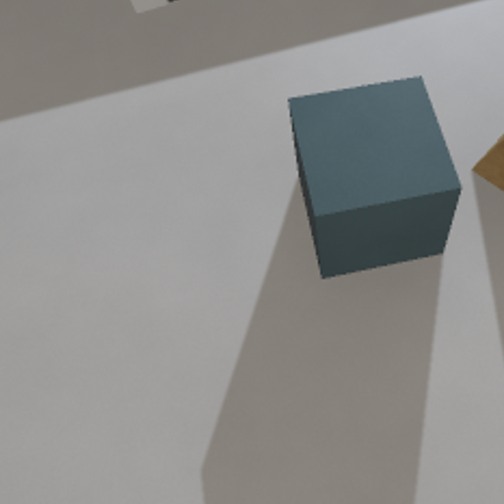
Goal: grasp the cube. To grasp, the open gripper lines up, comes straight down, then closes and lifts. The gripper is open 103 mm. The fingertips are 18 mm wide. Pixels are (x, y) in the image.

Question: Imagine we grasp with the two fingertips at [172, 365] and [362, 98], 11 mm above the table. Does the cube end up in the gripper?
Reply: No
